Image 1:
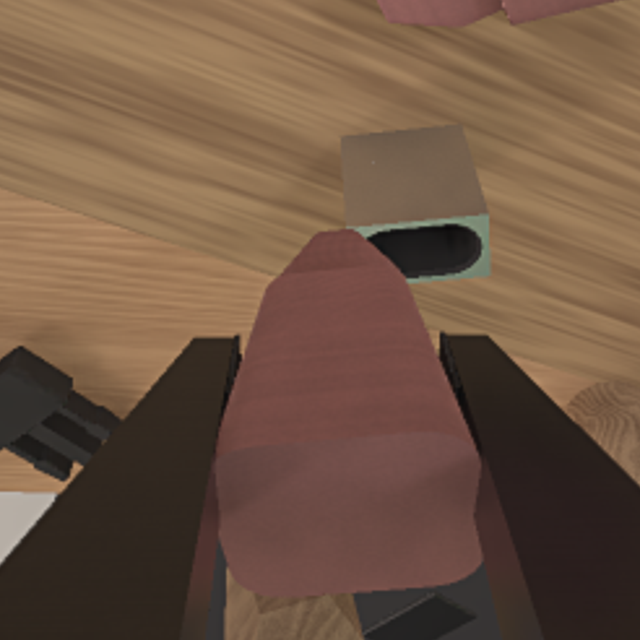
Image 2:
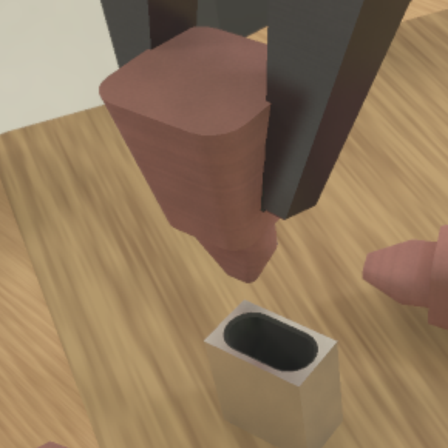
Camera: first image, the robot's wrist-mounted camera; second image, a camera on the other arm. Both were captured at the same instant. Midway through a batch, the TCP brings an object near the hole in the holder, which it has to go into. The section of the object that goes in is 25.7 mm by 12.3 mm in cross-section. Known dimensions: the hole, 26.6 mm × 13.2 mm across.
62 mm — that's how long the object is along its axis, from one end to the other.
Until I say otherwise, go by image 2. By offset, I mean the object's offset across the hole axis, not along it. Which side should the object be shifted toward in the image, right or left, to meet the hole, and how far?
Right, 4.5 mm
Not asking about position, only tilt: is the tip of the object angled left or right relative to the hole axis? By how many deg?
0 deg
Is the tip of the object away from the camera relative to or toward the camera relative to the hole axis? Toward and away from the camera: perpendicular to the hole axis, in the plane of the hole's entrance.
Away
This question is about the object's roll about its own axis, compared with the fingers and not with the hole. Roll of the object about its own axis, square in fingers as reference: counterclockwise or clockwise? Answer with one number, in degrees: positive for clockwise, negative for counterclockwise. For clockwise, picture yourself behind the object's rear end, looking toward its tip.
-7
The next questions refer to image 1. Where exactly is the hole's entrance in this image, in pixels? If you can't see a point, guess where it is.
(419, 252)
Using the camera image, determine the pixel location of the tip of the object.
(336, 238)
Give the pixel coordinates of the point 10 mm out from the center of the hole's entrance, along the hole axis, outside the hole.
(425, 284)
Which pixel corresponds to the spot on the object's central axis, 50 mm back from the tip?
(345, 447)
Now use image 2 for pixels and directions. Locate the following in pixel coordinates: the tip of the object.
(241, 273)
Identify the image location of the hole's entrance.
(270, 341)
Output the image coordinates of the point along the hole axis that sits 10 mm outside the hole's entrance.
(266, 316)
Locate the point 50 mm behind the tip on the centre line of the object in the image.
(213, 122)
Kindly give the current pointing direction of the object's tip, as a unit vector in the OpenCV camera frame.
[0.02, 0.66, 0.75]
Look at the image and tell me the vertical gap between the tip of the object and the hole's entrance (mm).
6.8 mm
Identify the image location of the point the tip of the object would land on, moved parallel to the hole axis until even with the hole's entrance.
(244, 290)
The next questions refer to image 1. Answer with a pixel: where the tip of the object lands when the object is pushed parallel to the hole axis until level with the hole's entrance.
(335, 218)
